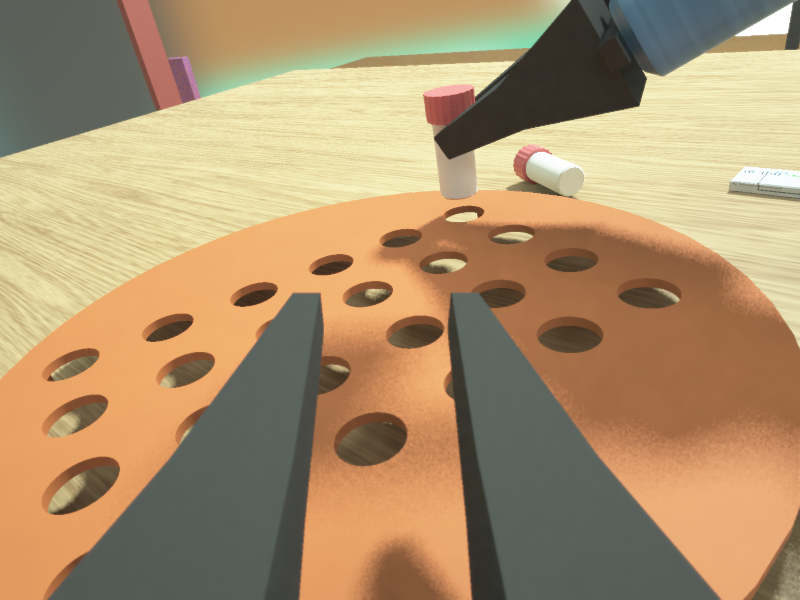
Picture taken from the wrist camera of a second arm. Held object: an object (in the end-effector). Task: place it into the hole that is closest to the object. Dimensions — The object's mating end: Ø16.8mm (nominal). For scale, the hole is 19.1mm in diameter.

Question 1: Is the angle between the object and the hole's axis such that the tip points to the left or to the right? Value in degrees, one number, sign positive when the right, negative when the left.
0
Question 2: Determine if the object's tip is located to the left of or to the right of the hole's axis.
Left
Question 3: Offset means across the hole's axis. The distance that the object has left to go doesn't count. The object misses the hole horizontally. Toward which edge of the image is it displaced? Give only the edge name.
left
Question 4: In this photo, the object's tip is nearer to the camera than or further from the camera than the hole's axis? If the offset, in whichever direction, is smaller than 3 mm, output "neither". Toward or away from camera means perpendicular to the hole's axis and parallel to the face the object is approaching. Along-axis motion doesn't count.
neither
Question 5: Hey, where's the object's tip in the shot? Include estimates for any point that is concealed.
(459, 193)
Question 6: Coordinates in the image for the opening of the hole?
(463, 213)
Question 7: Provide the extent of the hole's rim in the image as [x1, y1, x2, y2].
[442, 205, 484, 222]
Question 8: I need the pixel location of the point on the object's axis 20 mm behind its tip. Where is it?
(454, 150)
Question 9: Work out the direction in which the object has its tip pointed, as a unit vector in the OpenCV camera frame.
[0.15, 0.85, 0.50]
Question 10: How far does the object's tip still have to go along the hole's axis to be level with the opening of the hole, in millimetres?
10.0 mm
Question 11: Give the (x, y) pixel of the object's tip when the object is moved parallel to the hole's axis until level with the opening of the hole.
(461, 214)
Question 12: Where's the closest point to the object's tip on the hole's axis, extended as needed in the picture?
(461, 193)
